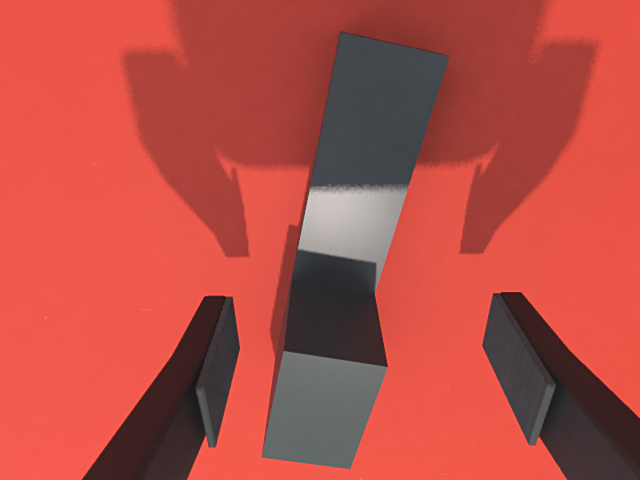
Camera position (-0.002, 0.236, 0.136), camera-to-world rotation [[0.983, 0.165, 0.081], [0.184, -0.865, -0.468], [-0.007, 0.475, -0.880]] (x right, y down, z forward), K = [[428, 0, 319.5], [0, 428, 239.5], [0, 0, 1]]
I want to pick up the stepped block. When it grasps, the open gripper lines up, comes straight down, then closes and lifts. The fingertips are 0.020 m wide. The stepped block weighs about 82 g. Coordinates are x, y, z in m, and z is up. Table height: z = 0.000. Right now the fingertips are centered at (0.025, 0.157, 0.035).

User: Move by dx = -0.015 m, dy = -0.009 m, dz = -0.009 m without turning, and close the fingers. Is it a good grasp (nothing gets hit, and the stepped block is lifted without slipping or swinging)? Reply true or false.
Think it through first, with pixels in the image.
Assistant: Open fingertips: (194, 318) and (424, 315)
Their height above the table: 0.026 m
Way in: clear.
The fingers overlap it by 0.020 m from their tips.
Width at the pads: 0.031 m
Once gripped, the pads press on it about 5° from head-on.
Weight: about 82 g
Center of mass: (330, 315), 0.004 m horizontally from the middle of where it's gripped
The pads can hold that.
Answer: true

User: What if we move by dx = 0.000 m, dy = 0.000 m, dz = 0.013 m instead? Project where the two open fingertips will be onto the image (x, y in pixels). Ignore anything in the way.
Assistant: (228, 353) and (502, 350)

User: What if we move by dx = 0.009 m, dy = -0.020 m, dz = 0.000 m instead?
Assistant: (257, 374) and (489, 372)

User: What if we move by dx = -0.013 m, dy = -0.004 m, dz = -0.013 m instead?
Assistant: (204, 300) and (432, 297)

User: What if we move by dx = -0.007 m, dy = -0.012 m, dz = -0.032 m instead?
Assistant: (231, 289) and (430, 287)
